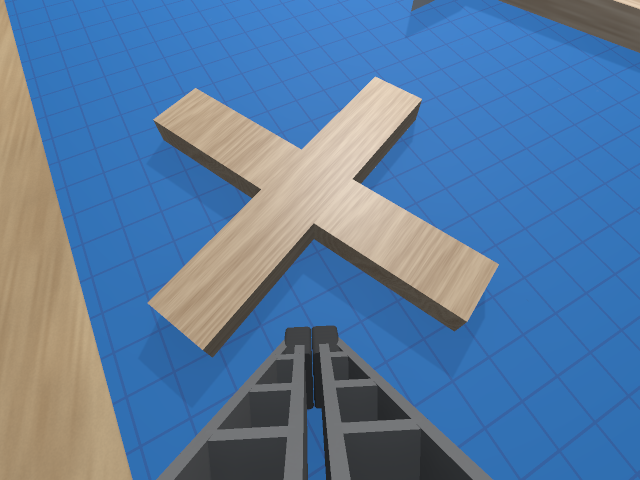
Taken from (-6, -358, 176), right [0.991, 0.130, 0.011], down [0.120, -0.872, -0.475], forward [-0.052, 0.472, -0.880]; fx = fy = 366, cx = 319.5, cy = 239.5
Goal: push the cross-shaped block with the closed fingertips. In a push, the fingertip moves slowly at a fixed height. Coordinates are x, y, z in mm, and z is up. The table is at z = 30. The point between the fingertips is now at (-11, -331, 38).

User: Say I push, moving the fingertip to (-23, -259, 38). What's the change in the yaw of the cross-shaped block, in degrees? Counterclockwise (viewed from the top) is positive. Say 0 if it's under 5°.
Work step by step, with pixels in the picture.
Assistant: The push goes from (312, 351) to (308, 189).
In the picture, it goes mostly up.
The center of mass is at (307, 193).
The push's line passes through the center of mass.
Pushing up, through the center of mass, slides it with almost no turn.
Answer: 0

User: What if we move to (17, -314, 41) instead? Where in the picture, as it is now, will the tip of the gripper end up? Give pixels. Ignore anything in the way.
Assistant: (389, 314)
